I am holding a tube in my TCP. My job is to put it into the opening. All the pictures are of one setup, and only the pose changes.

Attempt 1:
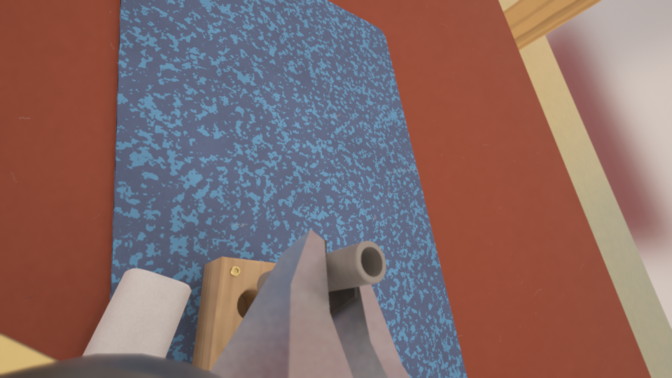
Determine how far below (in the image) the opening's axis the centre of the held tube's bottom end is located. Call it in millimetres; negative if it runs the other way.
-5.6
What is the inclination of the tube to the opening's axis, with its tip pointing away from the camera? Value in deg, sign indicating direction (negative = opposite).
0
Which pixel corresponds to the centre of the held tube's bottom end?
[270, 286]
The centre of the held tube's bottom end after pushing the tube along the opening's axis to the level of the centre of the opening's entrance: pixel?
[261, 288]
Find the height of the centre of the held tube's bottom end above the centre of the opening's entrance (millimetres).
7.3 mm

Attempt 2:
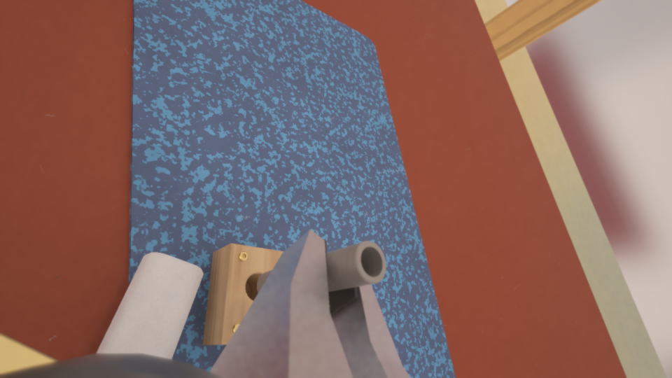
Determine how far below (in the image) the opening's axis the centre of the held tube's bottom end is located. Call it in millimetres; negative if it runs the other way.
0.9
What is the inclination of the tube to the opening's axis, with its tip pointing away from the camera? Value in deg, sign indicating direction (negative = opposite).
2
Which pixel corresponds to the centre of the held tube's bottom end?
[270, 286]
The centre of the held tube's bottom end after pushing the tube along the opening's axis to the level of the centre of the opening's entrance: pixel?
[251, 291]
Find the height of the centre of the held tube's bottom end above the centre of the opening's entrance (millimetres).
16.2 mm
